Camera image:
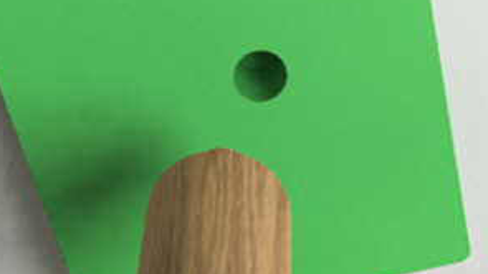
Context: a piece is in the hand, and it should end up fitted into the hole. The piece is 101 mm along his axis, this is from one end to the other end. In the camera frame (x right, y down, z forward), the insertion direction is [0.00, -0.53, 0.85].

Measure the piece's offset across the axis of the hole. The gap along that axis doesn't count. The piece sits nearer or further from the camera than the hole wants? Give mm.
Further, 8.6 mm.
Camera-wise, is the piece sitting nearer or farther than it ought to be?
farther
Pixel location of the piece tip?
(221,169)
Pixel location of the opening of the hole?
(260,76)
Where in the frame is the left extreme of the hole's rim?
(233,78)
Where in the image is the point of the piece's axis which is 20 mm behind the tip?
(218,217)
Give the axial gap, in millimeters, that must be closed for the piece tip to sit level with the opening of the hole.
25.1 mm
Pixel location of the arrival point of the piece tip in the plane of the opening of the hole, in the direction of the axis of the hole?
(219,119)
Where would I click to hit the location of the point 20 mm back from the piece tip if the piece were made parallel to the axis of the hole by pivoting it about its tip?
(223,217)
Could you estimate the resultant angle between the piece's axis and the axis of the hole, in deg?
3
